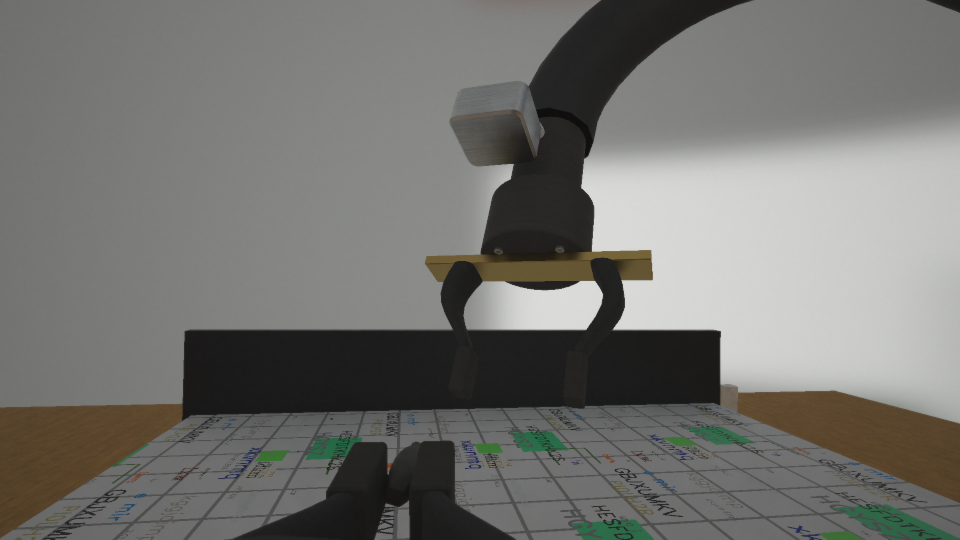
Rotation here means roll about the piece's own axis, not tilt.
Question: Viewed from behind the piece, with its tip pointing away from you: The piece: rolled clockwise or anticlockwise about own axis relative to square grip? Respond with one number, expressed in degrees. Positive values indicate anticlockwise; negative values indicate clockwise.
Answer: -17
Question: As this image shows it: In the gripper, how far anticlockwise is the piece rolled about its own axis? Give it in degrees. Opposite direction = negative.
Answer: -17
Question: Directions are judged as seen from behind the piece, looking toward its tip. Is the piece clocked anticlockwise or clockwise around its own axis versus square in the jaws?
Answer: Clockwise
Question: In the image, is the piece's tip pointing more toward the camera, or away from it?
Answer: Away
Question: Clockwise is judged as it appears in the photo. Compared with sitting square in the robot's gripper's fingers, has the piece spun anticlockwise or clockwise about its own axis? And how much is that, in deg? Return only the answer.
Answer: 17 deg clockwise
